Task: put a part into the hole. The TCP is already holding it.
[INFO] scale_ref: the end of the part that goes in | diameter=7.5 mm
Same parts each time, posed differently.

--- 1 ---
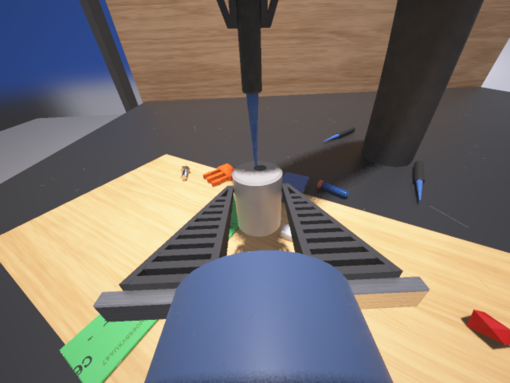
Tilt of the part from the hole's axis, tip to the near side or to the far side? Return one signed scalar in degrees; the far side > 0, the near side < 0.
-1
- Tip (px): [255, 165]
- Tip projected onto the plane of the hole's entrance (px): [255, 168]
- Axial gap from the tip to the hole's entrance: 2.6 mm

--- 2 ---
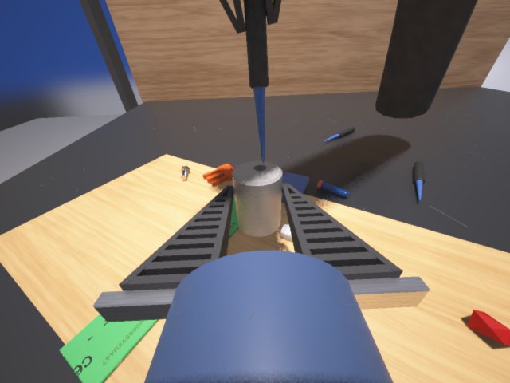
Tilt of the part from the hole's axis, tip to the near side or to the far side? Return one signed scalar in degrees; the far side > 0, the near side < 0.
-12
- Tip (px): [263, 162]
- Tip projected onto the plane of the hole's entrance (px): [263, 168]
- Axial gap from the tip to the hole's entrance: 5.3 mm

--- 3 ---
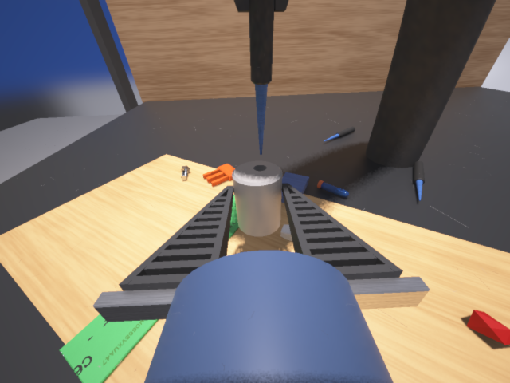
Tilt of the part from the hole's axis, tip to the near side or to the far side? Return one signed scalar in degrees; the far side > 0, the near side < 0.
9
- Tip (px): [260, 154]
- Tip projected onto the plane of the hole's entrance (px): [261, 164]
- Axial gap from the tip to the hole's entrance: 8.4 mm

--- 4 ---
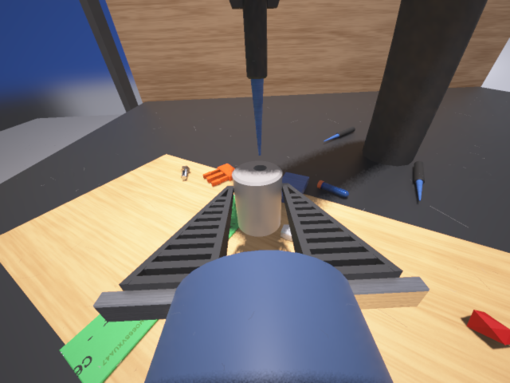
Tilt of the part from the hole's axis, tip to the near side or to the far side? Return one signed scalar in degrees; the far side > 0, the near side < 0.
0
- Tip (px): [259, 155]
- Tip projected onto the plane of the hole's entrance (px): [260, 167]
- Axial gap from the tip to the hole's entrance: 9.8 mm

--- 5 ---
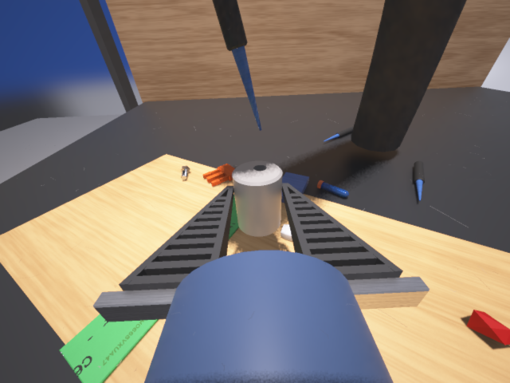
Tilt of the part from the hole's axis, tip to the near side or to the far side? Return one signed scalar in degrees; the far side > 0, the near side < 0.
1
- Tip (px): [260, 130]
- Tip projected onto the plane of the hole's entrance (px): [261, 164]
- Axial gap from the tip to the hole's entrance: 25.5 mm
